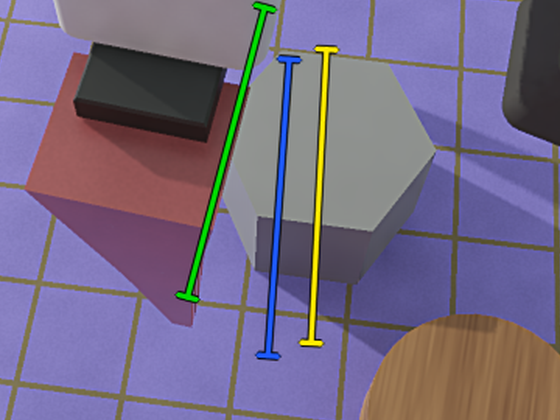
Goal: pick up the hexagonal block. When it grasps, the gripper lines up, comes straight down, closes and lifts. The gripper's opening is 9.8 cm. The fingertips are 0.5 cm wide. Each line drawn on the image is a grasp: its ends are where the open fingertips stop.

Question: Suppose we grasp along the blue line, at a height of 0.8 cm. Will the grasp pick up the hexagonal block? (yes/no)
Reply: yes
